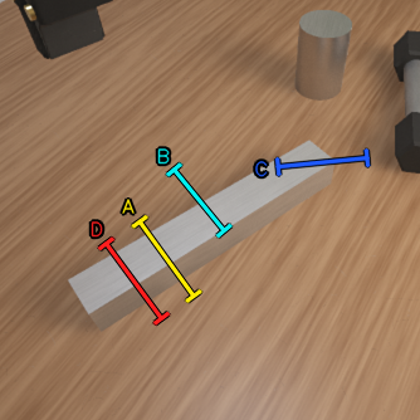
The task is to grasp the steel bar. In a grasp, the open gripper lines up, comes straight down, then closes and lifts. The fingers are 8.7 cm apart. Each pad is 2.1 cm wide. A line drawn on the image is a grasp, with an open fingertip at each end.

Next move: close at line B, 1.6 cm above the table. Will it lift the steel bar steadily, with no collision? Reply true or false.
false
